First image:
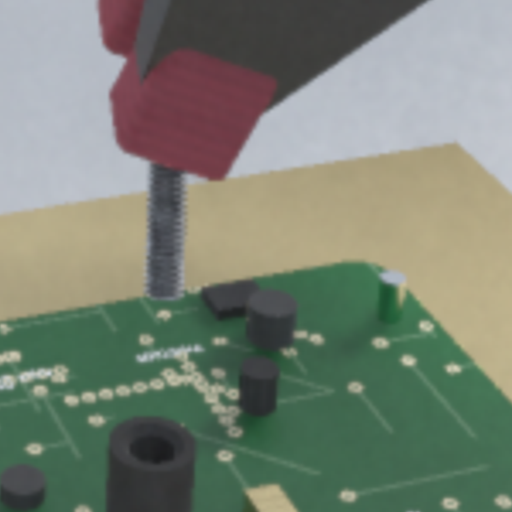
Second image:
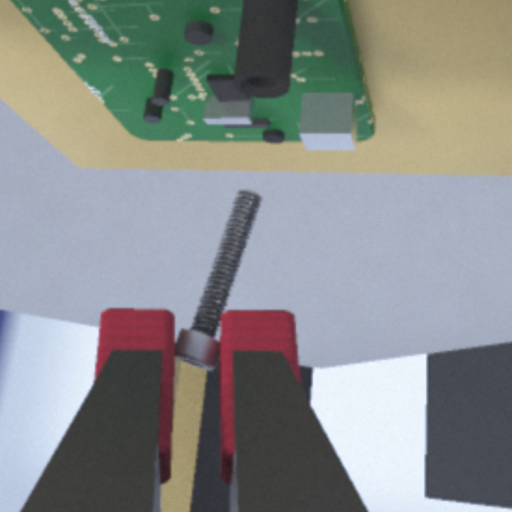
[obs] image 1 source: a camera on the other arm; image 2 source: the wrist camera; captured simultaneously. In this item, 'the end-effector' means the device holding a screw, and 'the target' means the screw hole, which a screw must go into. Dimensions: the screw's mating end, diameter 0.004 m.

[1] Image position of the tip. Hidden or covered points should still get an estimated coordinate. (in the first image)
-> [163, 293]
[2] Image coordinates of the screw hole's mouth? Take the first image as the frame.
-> [152, 443]
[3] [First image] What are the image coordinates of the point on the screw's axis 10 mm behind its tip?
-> [166, 197]
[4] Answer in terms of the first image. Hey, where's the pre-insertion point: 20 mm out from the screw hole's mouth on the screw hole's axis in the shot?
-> [162, 276]
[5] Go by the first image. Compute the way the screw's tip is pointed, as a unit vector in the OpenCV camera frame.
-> [-0.01, 0.98, 0.18]
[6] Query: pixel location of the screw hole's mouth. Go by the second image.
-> [261, 86]
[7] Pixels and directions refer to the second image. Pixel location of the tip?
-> [250, 194]
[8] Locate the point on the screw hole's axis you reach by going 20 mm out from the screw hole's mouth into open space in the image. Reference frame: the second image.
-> [247, 207]
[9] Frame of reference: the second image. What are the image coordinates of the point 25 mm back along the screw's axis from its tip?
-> [194, 359]
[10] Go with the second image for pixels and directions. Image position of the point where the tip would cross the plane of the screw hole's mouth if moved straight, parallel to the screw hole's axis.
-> [262, 85]
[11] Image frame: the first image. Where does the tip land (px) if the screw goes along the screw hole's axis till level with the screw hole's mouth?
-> [154, 444]
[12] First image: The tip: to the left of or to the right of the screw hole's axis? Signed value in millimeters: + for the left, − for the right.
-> -0.3
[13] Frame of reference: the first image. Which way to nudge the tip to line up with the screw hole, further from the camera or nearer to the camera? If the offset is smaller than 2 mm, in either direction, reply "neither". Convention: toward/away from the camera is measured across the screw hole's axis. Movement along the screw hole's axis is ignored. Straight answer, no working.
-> neither
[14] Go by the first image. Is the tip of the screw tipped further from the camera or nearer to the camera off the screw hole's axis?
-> Nearer
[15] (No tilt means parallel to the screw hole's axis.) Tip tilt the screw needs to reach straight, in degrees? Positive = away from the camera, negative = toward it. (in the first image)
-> +12°
